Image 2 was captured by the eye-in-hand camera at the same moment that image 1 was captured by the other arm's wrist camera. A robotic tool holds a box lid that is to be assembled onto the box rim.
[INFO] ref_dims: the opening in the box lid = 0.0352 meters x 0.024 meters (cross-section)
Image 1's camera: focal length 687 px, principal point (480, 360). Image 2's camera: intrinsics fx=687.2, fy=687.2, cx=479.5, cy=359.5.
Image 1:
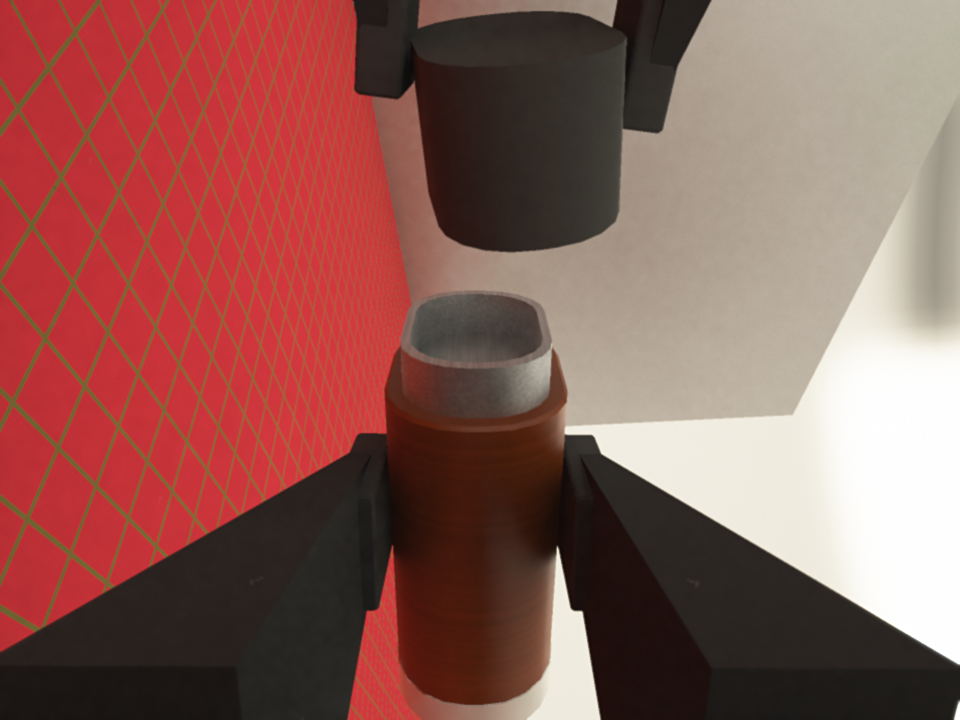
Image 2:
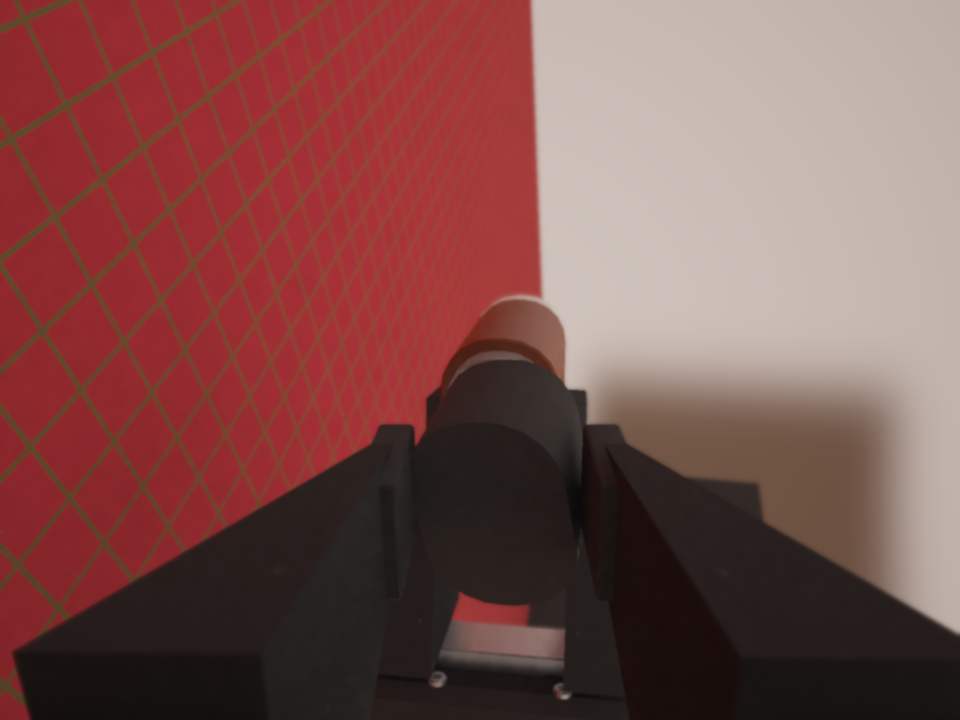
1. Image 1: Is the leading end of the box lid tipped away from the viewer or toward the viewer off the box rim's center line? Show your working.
If it were straight, the box lid would be seen about 79° from end-on
It's seen about 68° from end-on
Its back end leans 79 - 68 = 11° toward the viewer, so its leading end points away from the viewer
Final answer: away
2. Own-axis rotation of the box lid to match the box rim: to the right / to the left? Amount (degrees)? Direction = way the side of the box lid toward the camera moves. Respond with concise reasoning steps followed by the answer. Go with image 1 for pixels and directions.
Across its leading end, its midline runs from (433, 210) to (600, 187)
Matched to the box rim, that would run from (432, 205) to (603, 192)
So it's rolled about 9° to the right
Final answer: left, 9 deg
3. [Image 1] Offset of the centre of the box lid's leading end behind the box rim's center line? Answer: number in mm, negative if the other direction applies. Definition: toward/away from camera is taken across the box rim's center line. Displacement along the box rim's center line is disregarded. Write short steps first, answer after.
Image 1: leading end at (517, 198), box rim at (476, 324)
Image 2: leading end at (516, 445), box rim at (495, 432)
Let g be the gap along the axis, d the offset away from image 1's camera, and s the offset to the right in image 1
s ≈ 6.3 mm
In image 1 it looks 19.9 mm out along the axis: 0.93 g + 0.36 d - 0.01 s = 19.9
In image 2 it looks 1.2 mm out along the axis: 0.37 g - 0.89 d - 0.25 s = 1.2
Solving: g = 19.5 mm, d = 5.0 mm
Final answer: 5.0
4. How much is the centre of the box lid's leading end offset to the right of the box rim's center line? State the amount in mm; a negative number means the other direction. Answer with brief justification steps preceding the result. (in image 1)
Leading end at (517, 198), box rim at (476, 324)
Gap along the axis ≈ 19.4 mm
Pushed straight on, it lands at (514, 314)
Its miss has a component of 37.9 px to the right
Scale that way ≈ 5.99 px/mm
Offset = 37.9 / 5.99 = 6.3 mm
Final answer: 6.3
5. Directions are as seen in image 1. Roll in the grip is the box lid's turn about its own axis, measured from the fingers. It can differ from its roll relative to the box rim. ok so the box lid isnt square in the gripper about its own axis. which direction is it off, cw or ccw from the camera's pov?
ccw
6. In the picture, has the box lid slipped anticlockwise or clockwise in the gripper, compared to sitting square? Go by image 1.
anticlockwise
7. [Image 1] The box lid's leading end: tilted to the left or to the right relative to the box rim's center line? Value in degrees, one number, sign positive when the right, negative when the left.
5
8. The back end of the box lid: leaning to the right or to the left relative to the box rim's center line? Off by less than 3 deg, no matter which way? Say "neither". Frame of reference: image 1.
left
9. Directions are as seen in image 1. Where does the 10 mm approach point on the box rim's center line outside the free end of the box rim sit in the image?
(476, 264)
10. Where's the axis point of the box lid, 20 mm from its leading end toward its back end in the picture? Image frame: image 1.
(511, 65)
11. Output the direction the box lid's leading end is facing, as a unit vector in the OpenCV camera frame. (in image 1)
[0.08, 0.82, 0.57]
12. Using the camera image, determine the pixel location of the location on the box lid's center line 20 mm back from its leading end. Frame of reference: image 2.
(496, 505)
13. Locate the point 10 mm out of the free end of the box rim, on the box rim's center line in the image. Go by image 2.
(490, 448)
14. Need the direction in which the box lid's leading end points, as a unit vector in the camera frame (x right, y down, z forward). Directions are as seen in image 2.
[0.22, -0.43, 0.88]
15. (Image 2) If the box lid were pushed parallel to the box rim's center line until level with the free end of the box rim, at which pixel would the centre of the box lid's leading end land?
(523, 413)
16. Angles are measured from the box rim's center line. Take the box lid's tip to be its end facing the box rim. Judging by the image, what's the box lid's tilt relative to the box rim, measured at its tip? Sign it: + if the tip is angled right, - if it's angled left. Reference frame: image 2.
2°
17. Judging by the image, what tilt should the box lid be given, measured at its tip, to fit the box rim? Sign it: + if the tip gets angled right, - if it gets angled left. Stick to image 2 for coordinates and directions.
-2°
